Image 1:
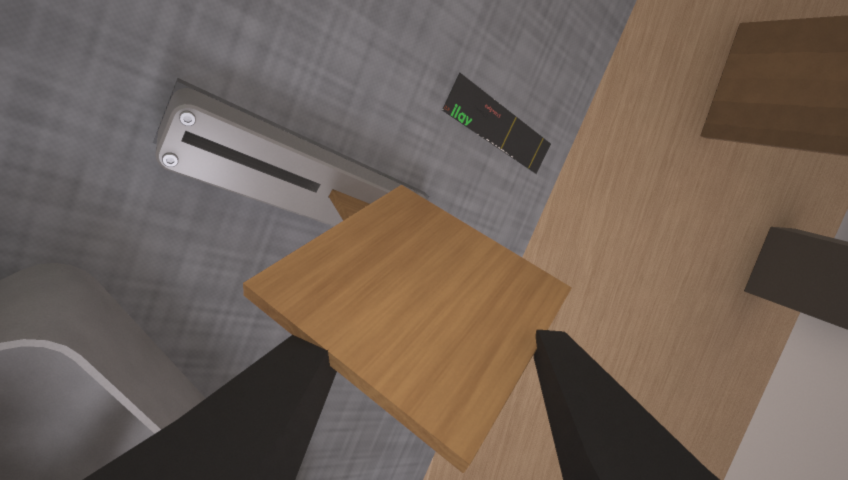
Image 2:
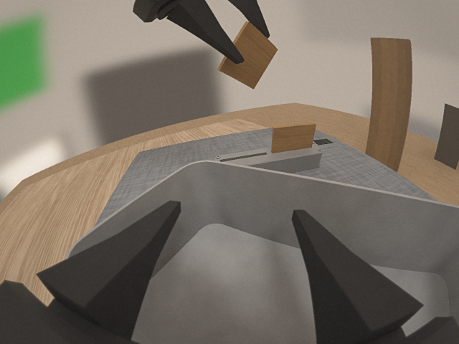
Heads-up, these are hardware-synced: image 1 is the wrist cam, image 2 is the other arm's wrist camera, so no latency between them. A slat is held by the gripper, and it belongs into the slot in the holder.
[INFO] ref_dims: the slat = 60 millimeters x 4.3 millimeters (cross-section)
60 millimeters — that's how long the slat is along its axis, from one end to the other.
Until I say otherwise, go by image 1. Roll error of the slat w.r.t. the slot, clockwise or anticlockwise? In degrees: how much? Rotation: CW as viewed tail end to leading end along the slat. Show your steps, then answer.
Across its leading end, its midline runs from (242, 289) to (399, 189)
Matched to the slot, that would run from (255, 233) to (384, 228)
So it's rolled about 29° anticlockwise
So: Anticlockwise, 29°
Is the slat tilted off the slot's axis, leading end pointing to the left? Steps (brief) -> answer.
Leading end at (335, 230)
50 mm back along its center line: (490, 336)
If it were straight, that would be at (408, 361)
The difference has a component of 101.2 px to the right
At about 4.62 px/mm, that's 101.2 / 4.62 = 21.9 mm
Its tail end leans asin(21.9 / 50) = 26° that way, so its leading end points to the left
So: Yes
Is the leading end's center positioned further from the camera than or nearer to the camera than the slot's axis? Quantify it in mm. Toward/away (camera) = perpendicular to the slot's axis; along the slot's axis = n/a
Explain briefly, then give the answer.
Image 1: leading end at (335, 230), slot at (257, 164)
Image 2: leading end at (237, 80), slot at (243, 157)
Let g be the gap along the axis, d the offset away from image 1's camera, and s the offset to the right in image 1
s ≈ 14.4 mm
In image 1 it looks 22.2 mm out along the axis: 0.38 g + 0.92 d - 0.08 s = 22.2
In image 2 it looks 85.4 mm out along the axis: 0.81 g - 0.3 d + 0.5 s = 85.4
Solving: g = 91.9 mm, d = -12.6 mm
So: Nearer, 12.6 mm
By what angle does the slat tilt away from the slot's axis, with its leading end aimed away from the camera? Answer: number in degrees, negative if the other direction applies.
-23
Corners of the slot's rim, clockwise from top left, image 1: (185, 130), (320, 184), (316, 192), (180, 141)
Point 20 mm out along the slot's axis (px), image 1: (264, 183)
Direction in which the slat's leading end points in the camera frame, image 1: [-0.81, -0.51, 0.29]
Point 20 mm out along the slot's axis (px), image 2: (243, 143)
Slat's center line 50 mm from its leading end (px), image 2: (259, 43)
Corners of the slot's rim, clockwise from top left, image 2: (219, 159), (266, 152), (267, 154), (220, 162)
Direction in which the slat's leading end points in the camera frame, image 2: [-0.48, 0.77, 0.43]
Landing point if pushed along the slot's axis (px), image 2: (240, 148)
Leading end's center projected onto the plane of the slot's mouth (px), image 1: (277, 126)
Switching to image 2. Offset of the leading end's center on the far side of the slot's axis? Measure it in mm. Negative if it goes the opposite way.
+19.0
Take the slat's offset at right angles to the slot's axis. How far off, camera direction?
19.0 mm too far from the camera.
